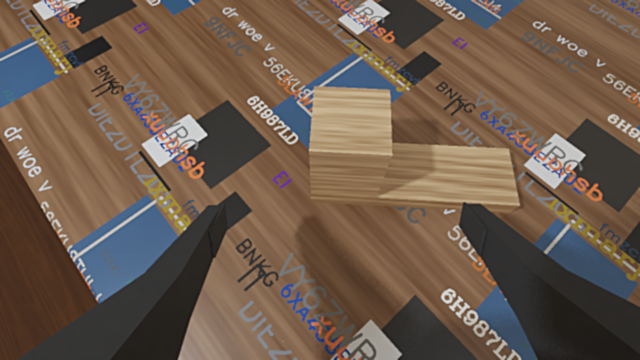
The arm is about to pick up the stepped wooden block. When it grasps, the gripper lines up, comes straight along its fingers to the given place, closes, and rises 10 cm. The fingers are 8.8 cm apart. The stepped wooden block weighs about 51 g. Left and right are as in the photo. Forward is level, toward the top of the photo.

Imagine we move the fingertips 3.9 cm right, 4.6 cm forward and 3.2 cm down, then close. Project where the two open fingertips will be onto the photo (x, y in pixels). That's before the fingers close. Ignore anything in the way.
(327, 152) and (498, 151)

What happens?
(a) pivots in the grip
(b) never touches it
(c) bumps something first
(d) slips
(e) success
c
